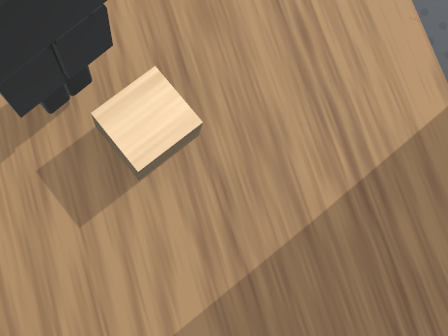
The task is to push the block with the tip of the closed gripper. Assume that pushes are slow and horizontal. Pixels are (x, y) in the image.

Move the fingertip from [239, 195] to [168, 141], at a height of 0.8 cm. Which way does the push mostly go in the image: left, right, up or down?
left

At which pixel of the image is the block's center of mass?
[147, 124]

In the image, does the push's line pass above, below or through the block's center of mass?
Through it

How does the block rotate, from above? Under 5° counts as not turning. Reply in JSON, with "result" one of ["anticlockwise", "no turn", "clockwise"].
{"result": "no turn"}
